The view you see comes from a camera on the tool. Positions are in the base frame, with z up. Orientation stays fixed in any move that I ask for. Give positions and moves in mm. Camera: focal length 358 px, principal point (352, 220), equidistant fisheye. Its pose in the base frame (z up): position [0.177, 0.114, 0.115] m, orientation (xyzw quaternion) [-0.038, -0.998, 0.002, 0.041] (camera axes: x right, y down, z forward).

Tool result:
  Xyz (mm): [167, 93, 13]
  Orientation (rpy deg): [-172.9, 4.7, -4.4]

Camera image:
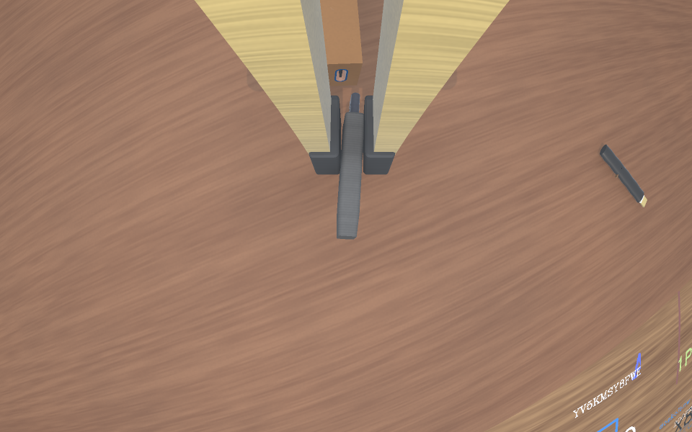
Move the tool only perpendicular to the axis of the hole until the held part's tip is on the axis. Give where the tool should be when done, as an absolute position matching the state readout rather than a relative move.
[171, 93, 13]
